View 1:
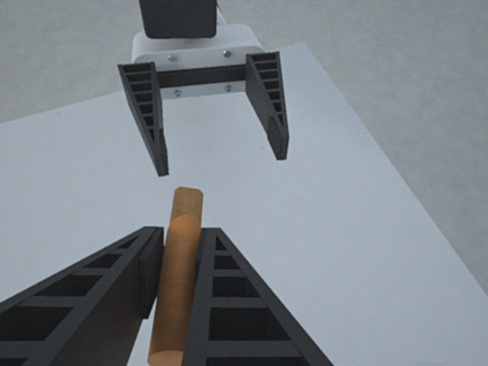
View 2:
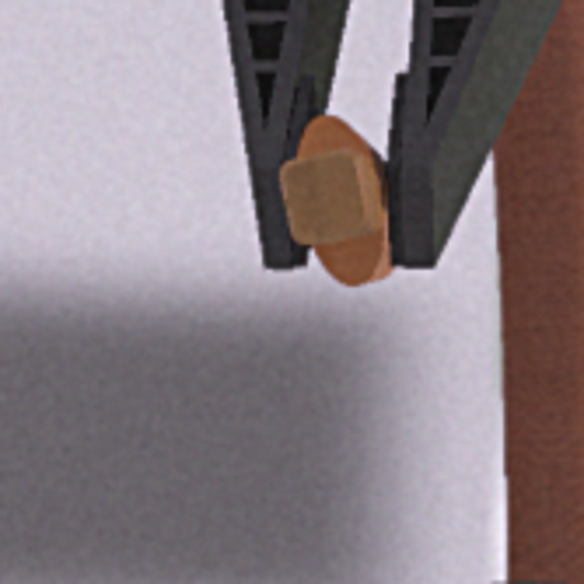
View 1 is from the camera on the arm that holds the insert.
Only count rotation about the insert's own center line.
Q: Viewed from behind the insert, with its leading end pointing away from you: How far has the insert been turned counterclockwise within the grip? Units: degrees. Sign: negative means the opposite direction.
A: -11

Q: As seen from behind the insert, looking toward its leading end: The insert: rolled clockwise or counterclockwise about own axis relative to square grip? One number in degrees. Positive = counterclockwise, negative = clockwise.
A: -11

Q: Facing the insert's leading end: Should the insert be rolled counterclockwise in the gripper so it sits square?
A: No

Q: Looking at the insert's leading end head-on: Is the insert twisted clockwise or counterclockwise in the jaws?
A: Counterclockwise
